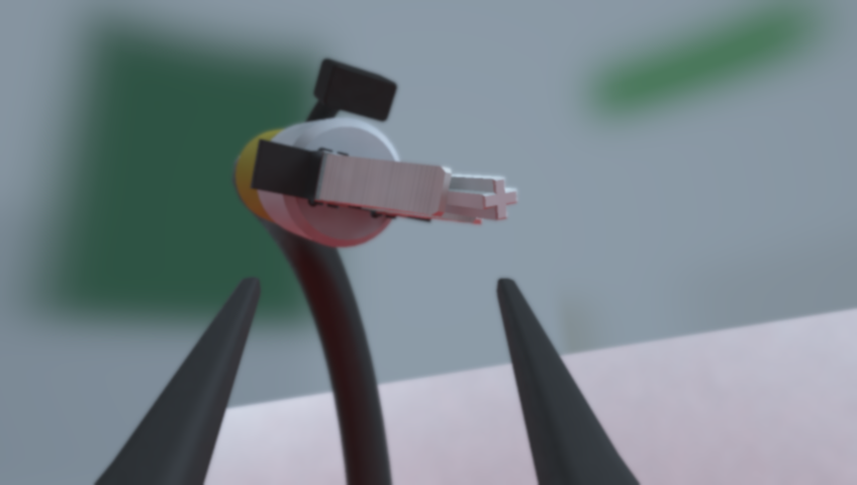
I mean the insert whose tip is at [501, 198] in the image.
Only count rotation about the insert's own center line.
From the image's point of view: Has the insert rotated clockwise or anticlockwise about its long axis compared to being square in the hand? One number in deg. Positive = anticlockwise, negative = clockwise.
19
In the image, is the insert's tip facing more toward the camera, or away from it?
toward
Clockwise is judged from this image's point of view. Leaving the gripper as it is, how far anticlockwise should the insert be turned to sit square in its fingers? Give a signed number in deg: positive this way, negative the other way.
-19
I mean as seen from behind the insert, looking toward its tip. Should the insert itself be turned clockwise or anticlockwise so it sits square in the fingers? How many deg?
anticlockwise, 19°
